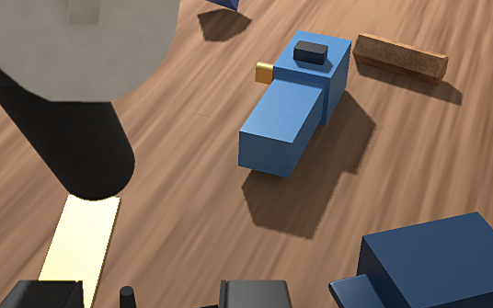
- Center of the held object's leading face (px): (96, 164)
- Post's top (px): (126, 290)
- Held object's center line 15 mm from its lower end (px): (74, 128)
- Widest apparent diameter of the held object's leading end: 78 px
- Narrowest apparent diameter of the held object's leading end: 71 px
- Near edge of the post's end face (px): (127, 295)
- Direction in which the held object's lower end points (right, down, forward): [0.02, 0.34, 0.94]
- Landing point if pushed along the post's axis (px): (108, 285)
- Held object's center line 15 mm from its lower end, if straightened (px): (88, 81)
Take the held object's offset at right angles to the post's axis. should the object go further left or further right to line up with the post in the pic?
further right
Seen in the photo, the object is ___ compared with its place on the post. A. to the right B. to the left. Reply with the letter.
B
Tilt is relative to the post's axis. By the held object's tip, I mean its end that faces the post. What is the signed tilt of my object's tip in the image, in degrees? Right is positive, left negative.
9°
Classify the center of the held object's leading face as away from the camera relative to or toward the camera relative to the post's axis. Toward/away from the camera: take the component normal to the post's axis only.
Away
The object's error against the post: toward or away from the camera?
Away
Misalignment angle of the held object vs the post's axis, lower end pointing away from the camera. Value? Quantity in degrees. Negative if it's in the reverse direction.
+33
